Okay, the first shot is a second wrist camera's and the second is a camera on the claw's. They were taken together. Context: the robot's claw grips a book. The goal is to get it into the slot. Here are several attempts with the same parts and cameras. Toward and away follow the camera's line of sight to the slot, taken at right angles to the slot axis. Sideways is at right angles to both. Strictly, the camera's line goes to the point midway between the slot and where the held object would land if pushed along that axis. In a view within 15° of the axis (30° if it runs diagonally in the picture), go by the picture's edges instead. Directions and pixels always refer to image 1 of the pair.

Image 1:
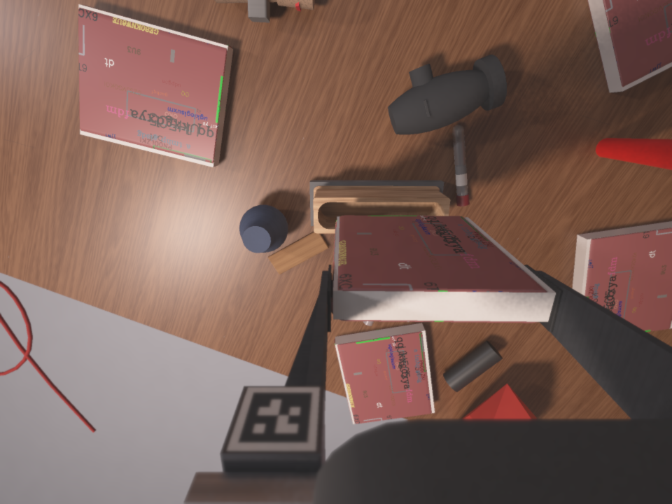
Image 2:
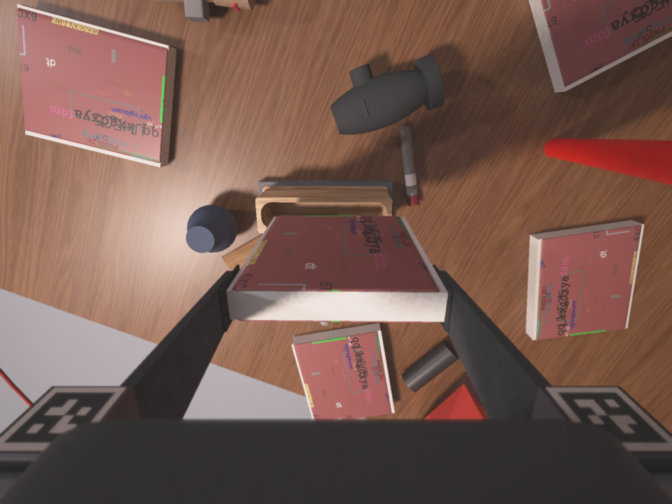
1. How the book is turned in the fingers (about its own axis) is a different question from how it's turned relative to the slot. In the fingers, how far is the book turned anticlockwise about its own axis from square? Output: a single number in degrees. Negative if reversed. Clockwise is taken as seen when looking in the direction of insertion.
0

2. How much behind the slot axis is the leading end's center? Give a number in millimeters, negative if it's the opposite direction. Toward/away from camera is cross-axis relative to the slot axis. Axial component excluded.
5.6

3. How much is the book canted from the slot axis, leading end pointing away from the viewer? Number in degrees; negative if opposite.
-1
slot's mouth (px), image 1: (380, 215)

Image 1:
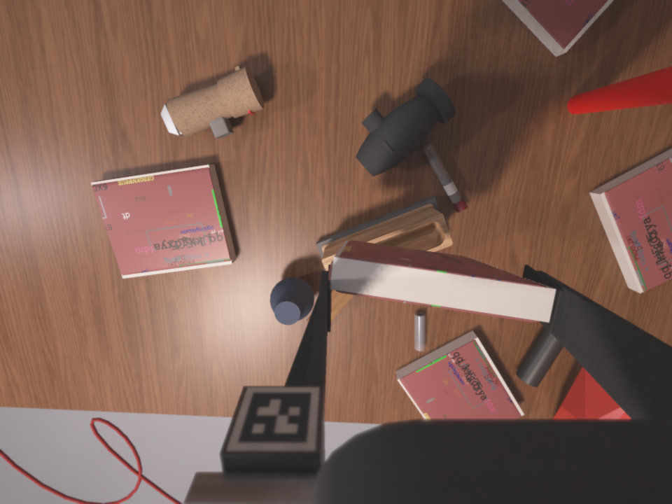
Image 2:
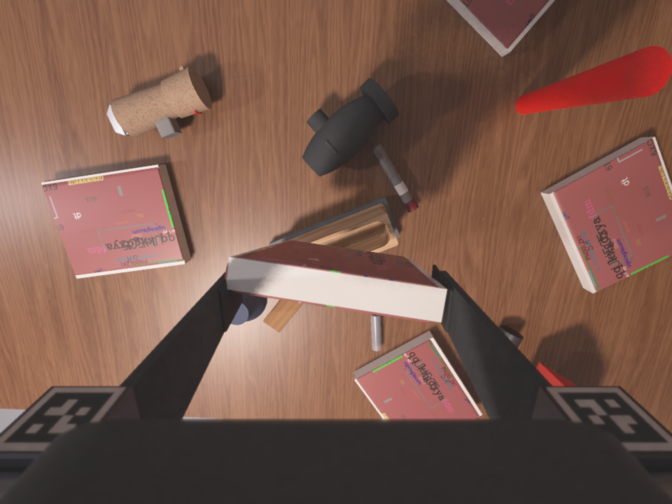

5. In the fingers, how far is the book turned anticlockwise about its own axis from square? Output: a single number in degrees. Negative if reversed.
-8

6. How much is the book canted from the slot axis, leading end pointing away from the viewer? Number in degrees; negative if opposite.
11
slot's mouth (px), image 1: (386, 252)

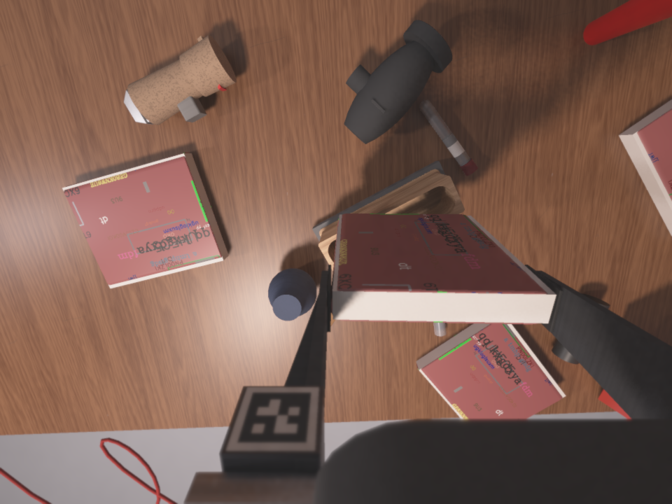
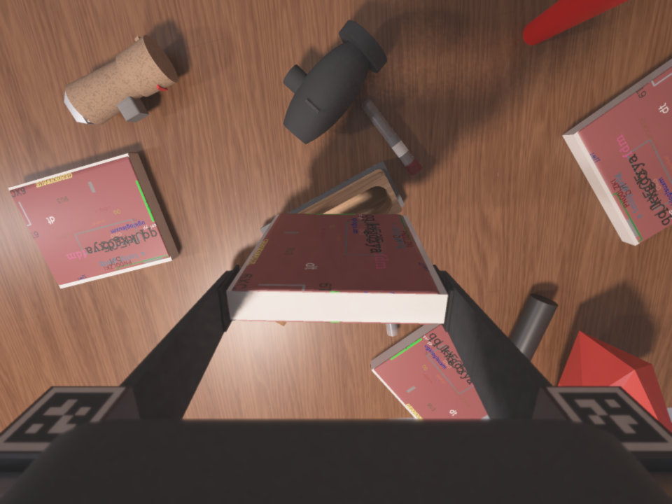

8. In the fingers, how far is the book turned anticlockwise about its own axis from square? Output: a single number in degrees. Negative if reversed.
0

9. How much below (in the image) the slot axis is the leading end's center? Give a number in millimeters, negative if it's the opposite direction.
-3.0

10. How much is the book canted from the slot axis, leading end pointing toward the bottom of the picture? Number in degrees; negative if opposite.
-6
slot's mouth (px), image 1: (389, 227)

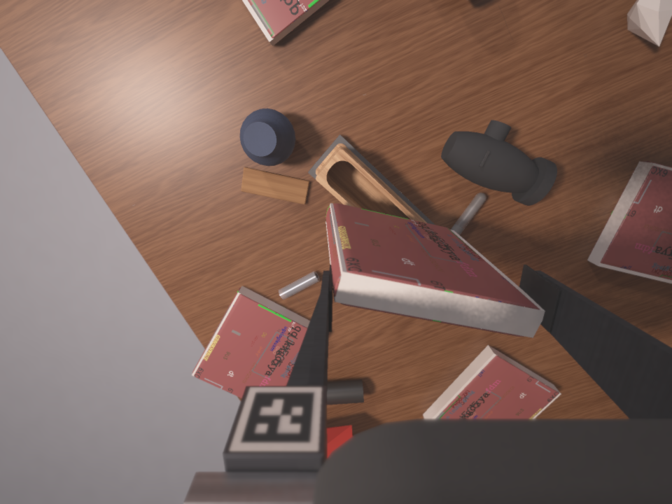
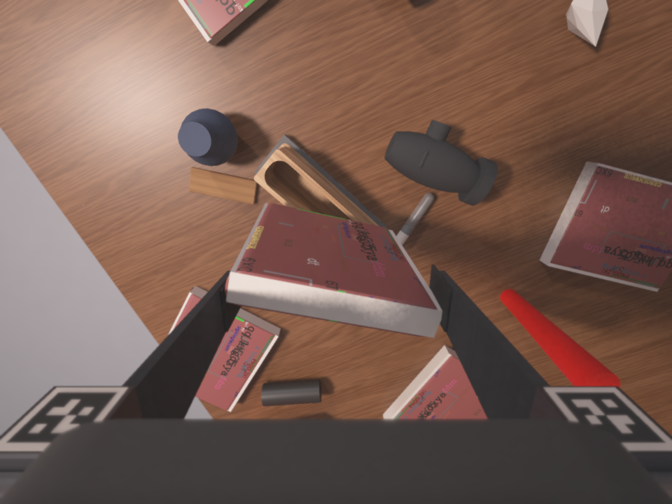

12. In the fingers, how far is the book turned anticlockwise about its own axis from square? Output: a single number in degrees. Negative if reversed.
-14

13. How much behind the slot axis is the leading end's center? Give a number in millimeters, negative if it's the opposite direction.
7.8

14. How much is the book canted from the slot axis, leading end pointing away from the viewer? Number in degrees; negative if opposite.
-4
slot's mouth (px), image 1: (380, 212)

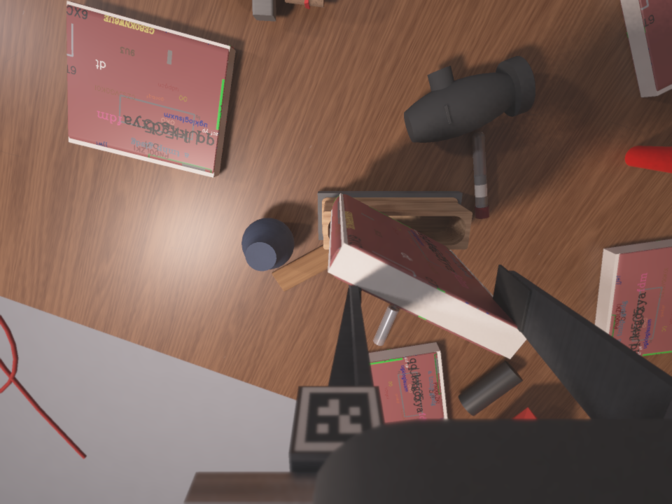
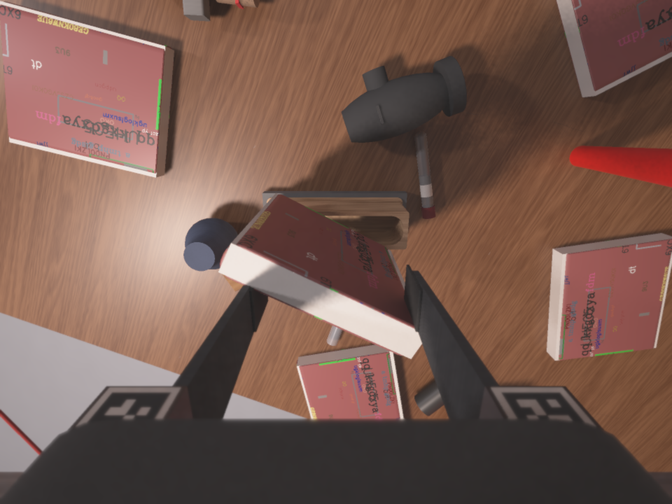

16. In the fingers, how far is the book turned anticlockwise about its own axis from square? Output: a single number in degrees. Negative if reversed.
-27

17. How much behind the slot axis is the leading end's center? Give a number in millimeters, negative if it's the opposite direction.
-1.6

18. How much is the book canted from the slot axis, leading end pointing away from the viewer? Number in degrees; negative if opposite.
0
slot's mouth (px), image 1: (396, 230)

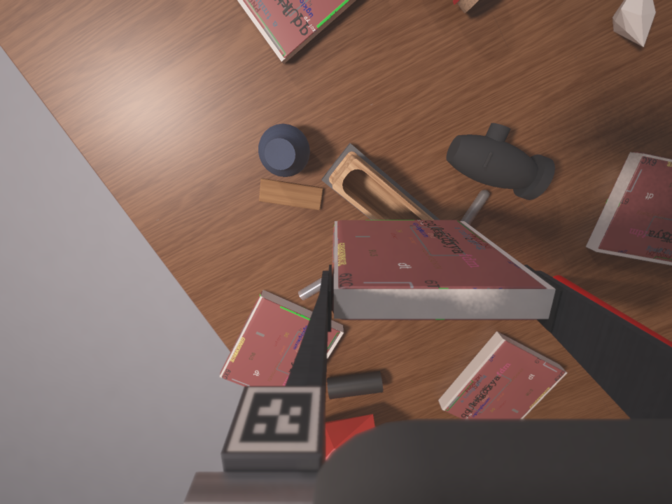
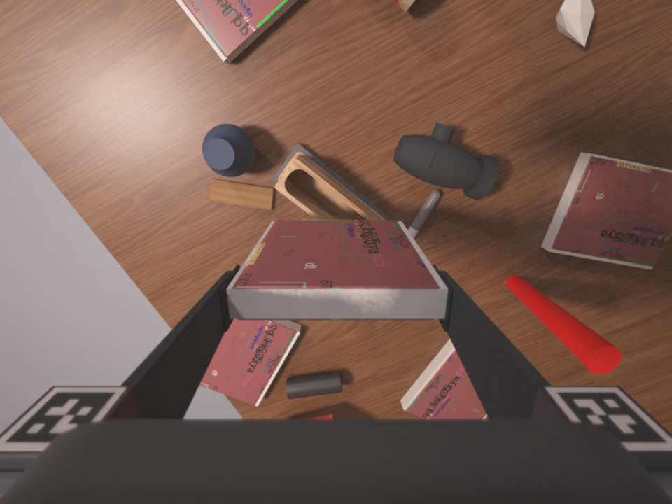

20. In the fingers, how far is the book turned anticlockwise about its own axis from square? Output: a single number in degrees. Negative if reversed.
0

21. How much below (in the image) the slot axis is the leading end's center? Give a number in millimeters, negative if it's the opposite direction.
3.3

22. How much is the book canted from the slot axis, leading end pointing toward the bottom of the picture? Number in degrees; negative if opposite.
1
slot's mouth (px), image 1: (394, 214)
